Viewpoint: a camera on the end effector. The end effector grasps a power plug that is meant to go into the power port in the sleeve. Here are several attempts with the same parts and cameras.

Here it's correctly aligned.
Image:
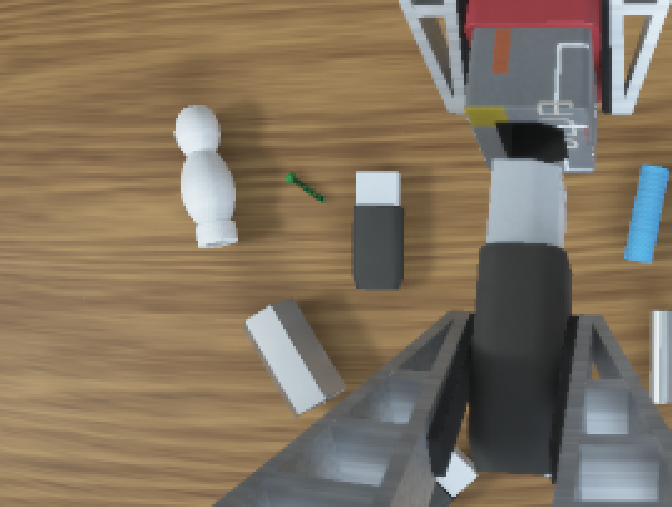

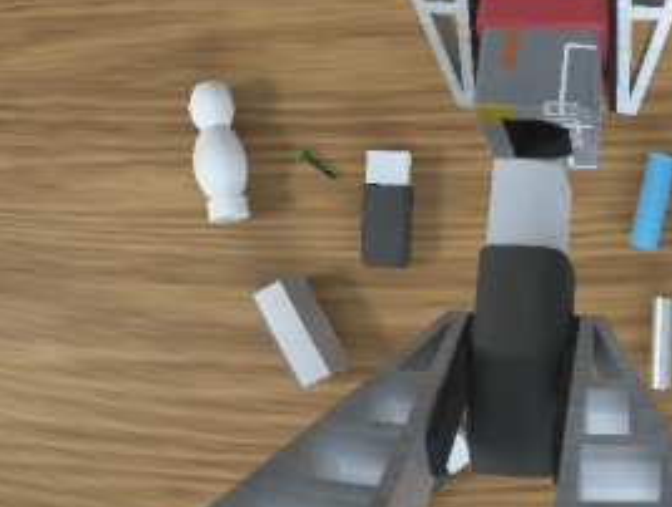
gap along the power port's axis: 9 mm

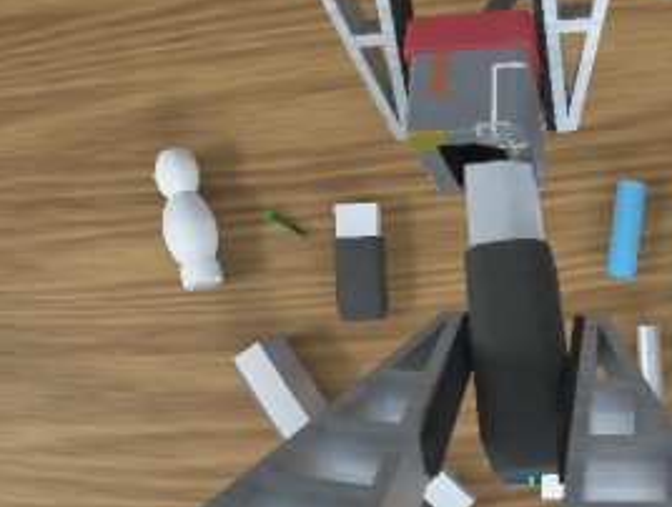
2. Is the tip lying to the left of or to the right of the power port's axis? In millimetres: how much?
5 mm right
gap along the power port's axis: 4 mm

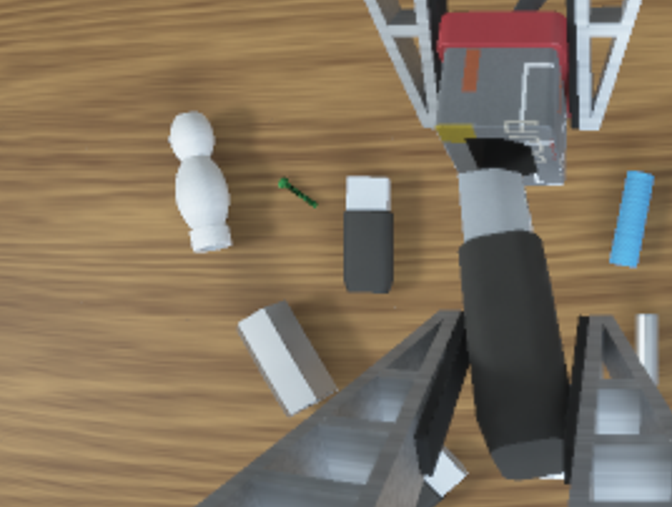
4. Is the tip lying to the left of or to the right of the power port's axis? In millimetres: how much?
1 mm left
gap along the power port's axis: 8 mm

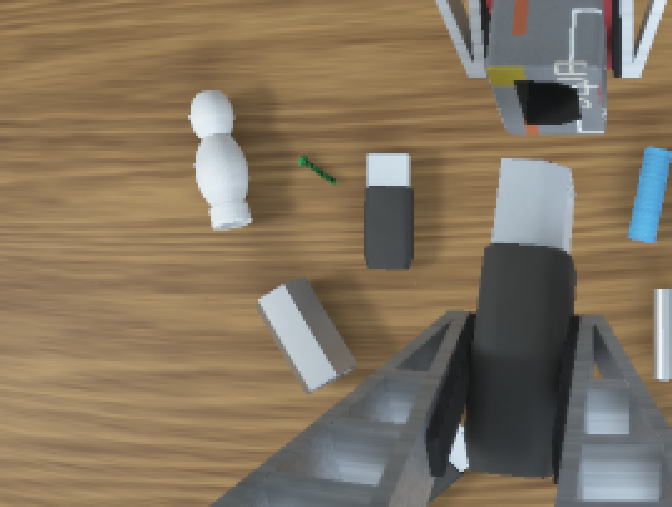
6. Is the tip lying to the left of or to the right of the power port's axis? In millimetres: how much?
1 mm left
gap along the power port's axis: 19 mm

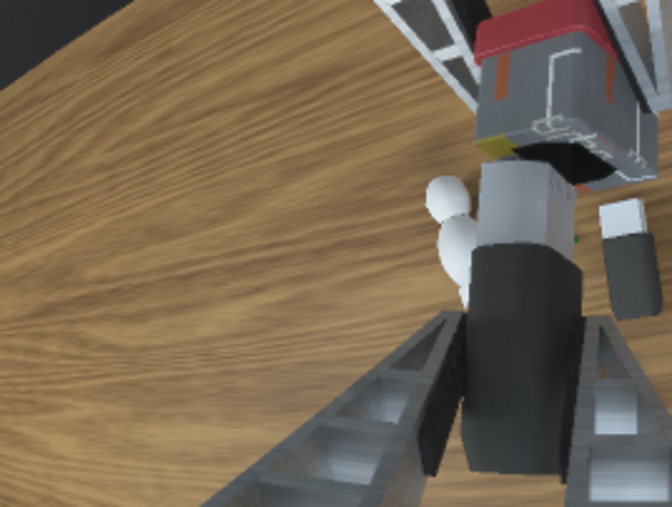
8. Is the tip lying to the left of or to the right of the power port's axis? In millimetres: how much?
6 mm left
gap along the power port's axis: 1 mm

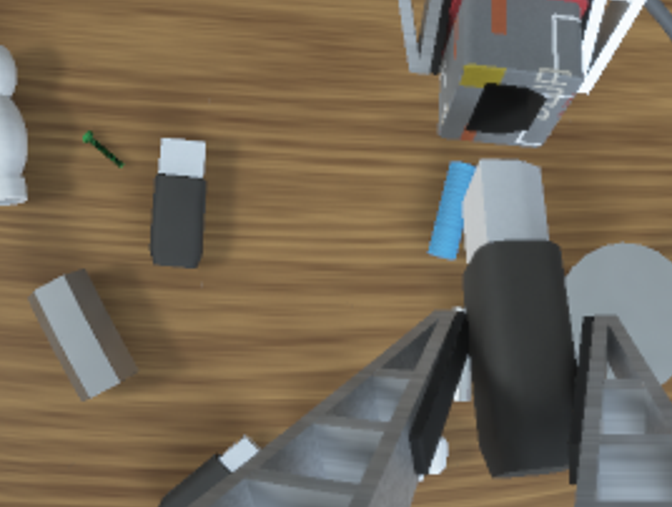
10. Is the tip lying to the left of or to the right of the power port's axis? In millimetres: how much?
1 mm left
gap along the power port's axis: 13 mm

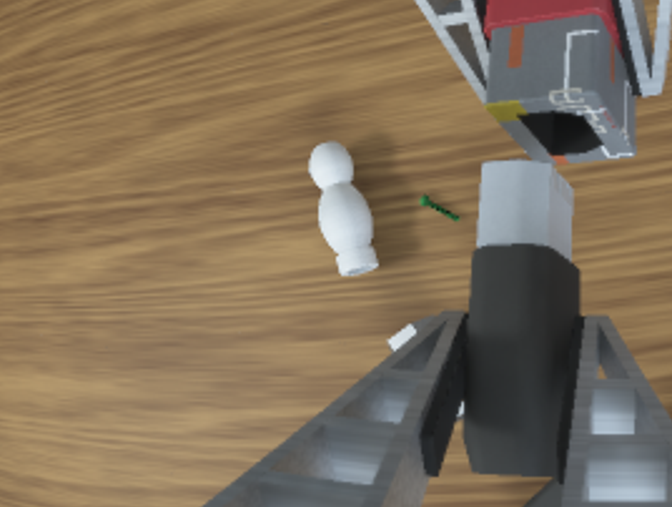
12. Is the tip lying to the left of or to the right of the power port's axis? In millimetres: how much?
6 mm left
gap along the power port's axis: 11 mm
